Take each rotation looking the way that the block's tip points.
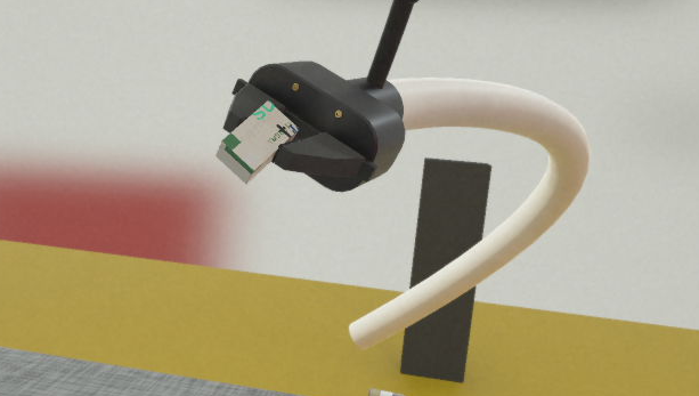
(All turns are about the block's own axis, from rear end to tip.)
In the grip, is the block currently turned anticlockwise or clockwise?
Anticlockwise
